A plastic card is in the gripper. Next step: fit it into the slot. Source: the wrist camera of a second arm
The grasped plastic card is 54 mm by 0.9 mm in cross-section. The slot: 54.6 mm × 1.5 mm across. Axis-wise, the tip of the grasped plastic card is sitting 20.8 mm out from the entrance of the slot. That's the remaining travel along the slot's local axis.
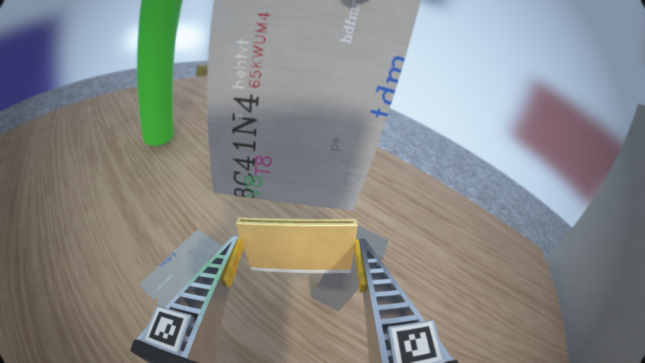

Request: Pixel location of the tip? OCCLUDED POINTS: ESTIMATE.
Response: (283, 201)

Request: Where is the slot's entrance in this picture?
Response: (295, 221)

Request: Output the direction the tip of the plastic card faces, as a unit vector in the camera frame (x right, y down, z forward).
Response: [-0.19, 0.80, 0.57]

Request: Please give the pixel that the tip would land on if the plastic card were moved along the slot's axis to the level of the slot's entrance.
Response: (288, 240)

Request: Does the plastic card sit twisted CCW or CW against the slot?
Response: It sits twisted 3° CCW.

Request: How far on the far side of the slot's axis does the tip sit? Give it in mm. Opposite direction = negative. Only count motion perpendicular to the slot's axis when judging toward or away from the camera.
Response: -11.1

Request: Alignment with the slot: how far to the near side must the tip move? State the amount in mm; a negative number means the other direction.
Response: -11.1

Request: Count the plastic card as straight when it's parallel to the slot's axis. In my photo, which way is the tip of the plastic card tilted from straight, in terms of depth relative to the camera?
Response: Away from the camera

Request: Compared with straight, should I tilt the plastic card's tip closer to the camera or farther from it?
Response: Closer to the camera.

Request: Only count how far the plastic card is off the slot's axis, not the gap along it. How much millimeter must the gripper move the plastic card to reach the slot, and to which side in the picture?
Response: 3.9 mm to the right

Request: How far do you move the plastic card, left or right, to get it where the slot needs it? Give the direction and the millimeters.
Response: 3.9 mm right

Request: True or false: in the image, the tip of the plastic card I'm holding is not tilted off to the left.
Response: False

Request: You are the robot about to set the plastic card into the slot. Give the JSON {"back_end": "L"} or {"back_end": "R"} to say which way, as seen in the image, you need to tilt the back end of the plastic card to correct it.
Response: {"back_end": "L"}

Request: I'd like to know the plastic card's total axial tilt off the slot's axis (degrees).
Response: 11 deg
